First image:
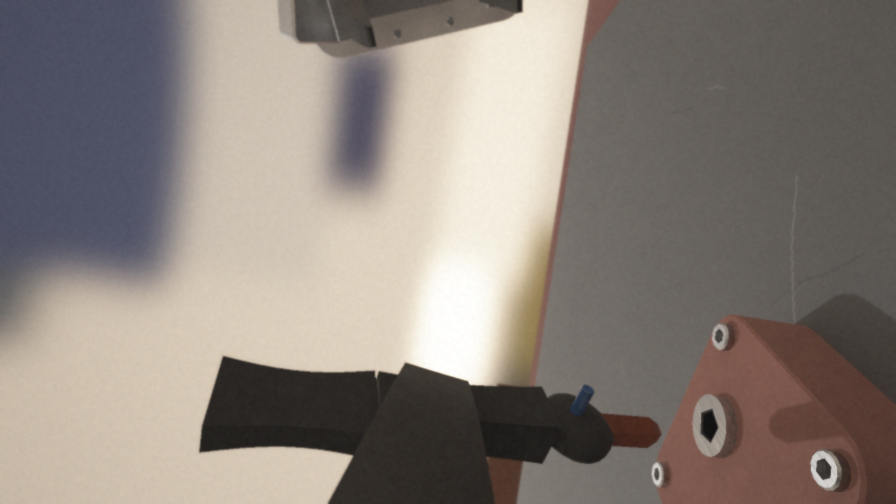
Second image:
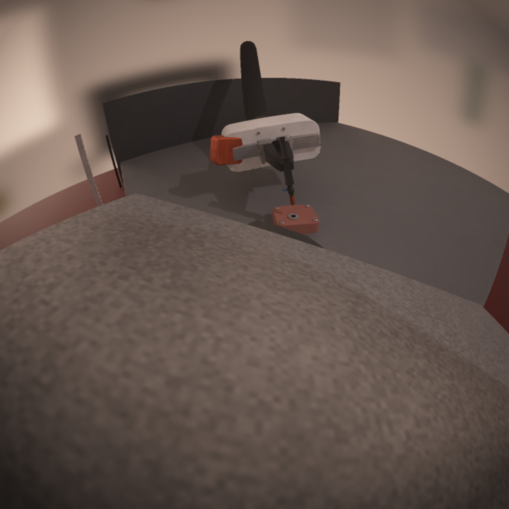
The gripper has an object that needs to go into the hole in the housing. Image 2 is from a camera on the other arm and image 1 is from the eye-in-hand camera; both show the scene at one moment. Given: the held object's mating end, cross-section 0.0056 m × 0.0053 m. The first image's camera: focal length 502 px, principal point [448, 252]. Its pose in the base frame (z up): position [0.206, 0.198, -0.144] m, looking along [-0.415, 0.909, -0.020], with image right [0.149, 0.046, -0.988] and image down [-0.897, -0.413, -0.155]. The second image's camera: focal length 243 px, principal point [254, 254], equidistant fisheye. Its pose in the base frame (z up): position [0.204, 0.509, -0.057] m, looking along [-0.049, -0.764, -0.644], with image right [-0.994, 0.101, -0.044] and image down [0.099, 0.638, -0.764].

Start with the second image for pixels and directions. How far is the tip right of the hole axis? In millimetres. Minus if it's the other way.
-1.1
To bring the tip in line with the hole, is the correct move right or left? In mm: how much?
right, 1.1 mm
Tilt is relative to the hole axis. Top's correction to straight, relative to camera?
12° toward the camera.
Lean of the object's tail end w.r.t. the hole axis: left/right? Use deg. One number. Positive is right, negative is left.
-11
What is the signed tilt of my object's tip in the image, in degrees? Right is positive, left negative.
11°
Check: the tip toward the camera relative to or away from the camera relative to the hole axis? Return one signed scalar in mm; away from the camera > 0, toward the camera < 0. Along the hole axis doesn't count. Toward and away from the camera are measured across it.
4.3
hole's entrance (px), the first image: [708, 424]
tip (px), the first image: [655, 432]
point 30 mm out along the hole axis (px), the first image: [559, 402]
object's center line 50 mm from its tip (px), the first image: [398, 414]
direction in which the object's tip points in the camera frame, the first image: [0.94, 0.16, 0.30]
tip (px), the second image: [293, 204]
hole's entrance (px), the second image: [293, 216]
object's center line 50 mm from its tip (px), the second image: [285, 161]
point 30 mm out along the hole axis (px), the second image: [294, 192]
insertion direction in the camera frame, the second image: [0.04, 0.76, 0.64]
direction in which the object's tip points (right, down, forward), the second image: [0.20, 0.88, 0.44]
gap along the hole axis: 12.2 mm
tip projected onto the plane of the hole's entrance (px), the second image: [292, 214]
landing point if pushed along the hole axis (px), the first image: [718, 441]
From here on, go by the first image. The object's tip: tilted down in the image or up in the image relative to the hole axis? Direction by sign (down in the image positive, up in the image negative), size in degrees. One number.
-3
